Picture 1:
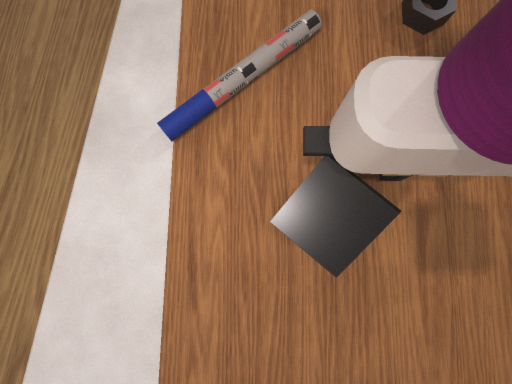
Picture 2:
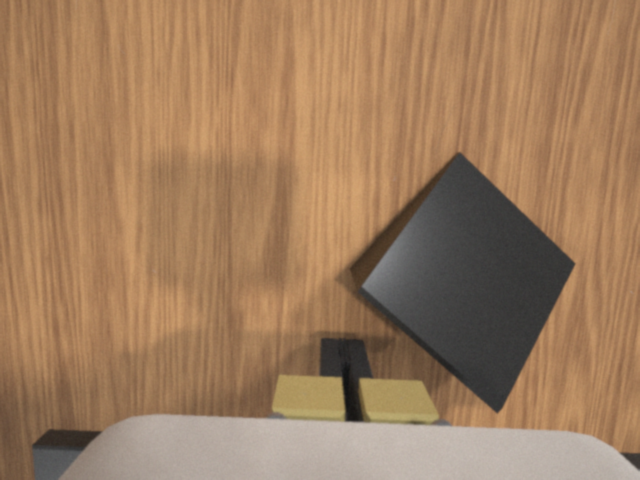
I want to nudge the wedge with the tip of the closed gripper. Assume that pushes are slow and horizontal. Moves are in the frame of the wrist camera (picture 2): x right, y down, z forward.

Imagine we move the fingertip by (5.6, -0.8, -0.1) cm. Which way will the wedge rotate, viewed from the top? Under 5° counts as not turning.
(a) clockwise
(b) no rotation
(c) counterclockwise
c

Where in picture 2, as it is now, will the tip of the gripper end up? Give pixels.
(501, 342)
